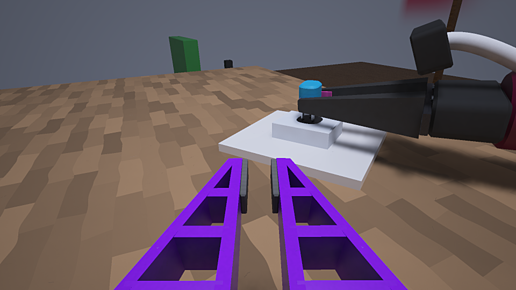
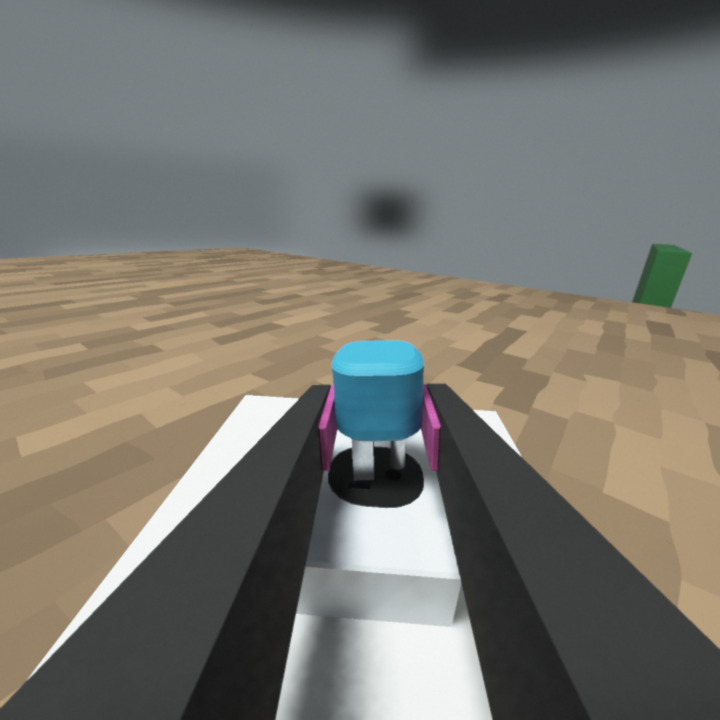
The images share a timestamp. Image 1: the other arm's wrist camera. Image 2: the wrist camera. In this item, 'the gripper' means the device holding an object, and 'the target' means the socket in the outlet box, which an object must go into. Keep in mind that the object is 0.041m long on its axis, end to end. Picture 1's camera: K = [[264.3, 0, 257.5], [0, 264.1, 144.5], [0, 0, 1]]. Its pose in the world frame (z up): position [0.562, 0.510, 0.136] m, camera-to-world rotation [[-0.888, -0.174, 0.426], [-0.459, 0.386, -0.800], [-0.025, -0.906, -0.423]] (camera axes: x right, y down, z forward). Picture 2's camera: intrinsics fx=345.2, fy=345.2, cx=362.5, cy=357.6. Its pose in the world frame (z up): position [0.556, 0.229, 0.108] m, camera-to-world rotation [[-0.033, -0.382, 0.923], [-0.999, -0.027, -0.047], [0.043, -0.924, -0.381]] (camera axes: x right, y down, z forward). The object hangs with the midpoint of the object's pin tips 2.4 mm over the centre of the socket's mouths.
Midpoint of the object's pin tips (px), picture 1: [309, 116]
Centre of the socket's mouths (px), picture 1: [309, 119]
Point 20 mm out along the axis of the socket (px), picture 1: [310, 102]
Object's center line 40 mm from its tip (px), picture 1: [310, 84]
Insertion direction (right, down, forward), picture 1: [0.03, 0.91, 0.42]
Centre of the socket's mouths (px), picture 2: [376, 473]
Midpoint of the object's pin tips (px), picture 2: [380, 465]
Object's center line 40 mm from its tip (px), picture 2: [377, 354]
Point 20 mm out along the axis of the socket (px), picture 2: [379, 422]
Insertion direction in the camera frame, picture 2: [-0.04, 0.92, 0.38]
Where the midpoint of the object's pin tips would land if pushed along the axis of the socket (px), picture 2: [379, 471]
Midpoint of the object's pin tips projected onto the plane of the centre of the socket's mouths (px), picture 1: [309, 118]
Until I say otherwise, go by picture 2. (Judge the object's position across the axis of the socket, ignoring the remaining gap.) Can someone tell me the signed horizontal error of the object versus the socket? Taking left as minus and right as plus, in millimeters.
+1 mm
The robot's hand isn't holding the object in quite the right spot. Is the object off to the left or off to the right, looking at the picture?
It's off to the right.
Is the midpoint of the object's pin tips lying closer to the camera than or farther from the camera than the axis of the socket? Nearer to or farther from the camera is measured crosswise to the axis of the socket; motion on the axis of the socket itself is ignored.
Farther
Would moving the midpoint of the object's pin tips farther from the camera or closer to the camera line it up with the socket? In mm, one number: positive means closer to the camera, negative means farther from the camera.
1
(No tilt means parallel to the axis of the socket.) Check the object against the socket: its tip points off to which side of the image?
Right
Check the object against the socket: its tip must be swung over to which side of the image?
Left
